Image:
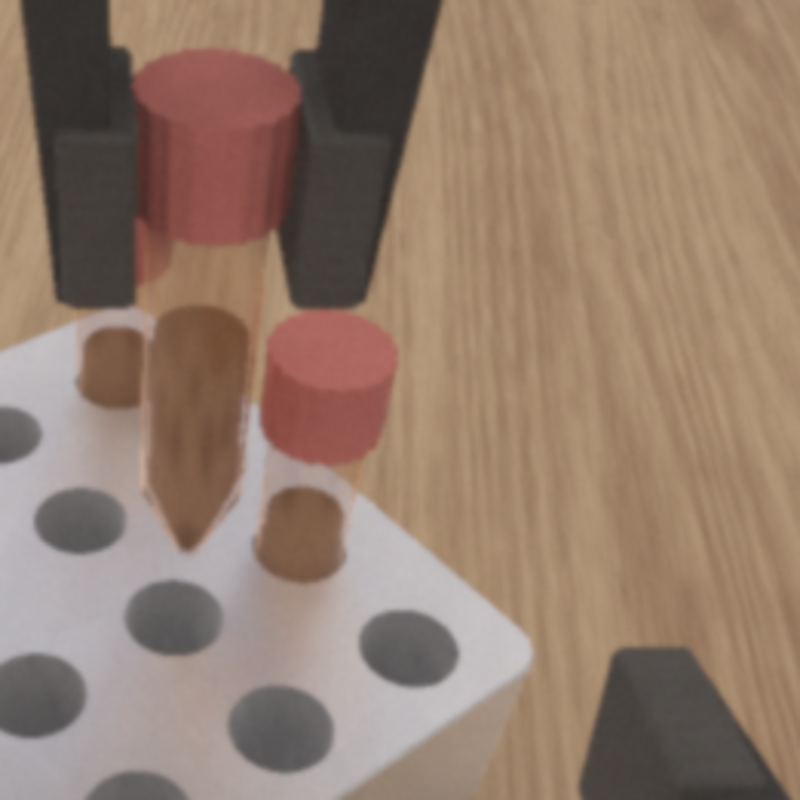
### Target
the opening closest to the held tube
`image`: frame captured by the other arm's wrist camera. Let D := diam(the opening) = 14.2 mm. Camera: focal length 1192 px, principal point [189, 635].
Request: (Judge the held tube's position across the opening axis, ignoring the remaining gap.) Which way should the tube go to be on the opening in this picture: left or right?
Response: left

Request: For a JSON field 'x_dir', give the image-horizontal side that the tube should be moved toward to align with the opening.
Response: left

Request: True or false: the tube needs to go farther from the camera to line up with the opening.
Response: False
